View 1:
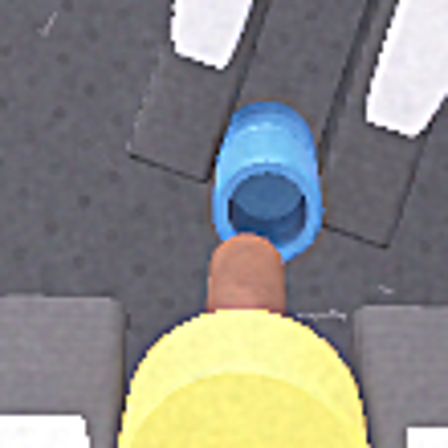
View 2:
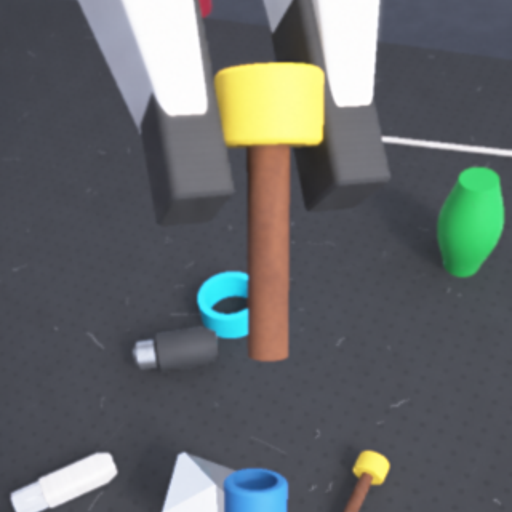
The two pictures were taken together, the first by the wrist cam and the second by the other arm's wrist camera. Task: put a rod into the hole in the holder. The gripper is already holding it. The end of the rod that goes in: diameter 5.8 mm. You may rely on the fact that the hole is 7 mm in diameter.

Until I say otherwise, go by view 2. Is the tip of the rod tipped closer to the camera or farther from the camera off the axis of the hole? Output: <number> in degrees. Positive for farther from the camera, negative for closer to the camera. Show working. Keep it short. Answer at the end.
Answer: If it were straight, the rod would be seen about 76° from end-on
It's seen about 76° from end-on
Its rear end leans 76 - 76 = 0°
=> 0
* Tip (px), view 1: (247, 271)
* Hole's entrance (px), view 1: (267, 211)
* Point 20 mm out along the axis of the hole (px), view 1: (269, 284)
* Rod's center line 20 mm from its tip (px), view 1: (245, 367)
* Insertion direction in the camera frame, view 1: [0.09, -0.06, 0.99]
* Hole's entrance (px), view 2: (255, 480)
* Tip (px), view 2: (267, 355)
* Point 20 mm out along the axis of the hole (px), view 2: (254, 352)
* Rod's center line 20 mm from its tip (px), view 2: (268, 214)
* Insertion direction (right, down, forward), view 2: [0.02, 0.97, 0.23]
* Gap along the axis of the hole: 19.5 mm
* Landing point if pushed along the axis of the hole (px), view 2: (267, 480)
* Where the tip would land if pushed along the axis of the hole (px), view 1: (248, 201)
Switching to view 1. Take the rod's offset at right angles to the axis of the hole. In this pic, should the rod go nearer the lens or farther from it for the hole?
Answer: Farther
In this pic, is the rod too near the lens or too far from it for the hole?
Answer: Too near
